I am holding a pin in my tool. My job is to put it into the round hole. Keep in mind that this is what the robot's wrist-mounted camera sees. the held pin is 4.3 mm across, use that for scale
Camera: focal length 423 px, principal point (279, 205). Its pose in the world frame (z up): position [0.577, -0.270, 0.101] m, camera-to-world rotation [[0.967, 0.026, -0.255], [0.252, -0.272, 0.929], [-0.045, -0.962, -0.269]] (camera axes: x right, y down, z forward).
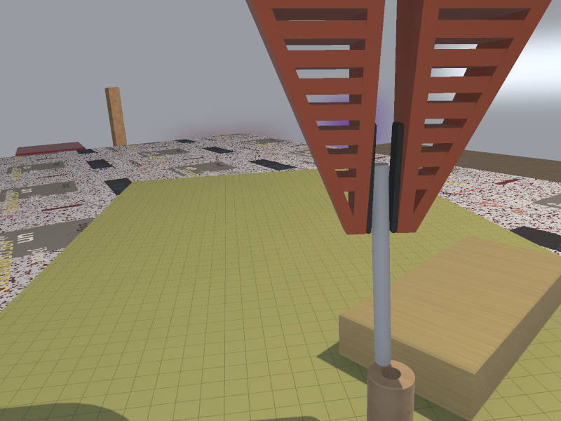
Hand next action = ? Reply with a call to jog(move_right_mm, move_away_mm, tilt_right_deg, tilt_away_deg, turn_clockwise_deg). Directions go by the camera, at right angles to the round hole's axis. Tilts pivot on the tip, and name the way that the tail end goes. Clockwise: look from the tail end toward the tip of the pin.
jog(2.1, -1.6, 2, 0, 0)

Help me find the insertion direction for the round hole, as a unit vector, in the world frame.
[0.00, 0.00, -1.00]

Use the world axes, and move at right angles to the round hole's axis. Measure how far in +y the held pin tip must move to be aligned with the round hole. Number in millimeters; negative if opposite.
-1.6

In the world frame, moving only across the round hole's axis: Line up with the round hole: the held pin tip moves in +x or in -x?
+x
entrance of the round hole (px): (390, 373)
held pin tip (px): (383, 364)
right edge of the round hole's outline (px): (401, 374)
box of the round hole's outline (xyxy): [381, 366, 400, 379]
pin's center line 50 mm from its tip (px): (379, 183)
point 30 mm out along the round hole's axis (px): (394, 268)
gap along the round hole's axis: 1.1 mm
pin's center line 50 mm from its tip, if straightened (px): (387, 183)
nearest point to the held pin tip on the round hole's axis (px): (391, 369)
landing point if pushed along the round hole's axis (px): (382, 368)
